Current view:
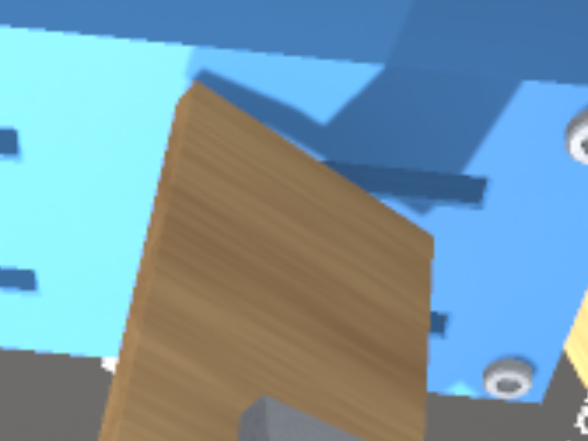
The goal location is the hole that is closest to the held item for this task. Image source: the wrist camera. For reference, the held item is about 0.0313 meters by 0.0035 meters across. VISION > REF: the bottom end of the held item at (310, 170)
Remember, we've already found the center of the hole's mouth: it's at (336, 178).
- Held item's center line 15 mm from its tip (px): (296, 275)
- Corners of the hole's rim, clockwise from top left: (189, 149), (488, 180), (480, 207), (189, 177)
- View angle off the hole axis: 45°
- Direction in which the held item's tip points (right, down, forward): [0.12, -0.81, 0.58]
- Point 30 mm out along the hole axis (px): (320, 405)
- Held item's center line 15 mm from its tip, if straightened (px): (300, 279)
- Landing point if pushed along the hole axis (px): (312, 152)
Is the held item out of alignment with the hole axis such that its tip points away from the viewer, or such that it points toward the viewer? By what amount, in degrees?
Away, 2°
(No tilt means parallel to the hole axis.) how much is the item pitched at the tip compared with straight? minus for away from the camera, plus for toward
-2°
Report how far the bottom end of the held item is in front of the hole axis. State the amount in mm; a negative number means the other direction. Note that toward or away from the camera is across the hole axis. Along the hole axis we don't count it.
+4
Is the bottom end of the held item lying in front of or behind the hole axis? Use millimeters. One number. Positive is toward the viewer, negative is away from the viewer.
+4
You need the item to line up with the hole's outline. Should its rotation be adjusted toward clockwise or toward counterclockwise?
It should be adjusted toward counterclockwise.
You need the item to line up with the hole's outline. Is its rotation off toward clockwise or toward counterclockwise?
It's off toward clockwise.
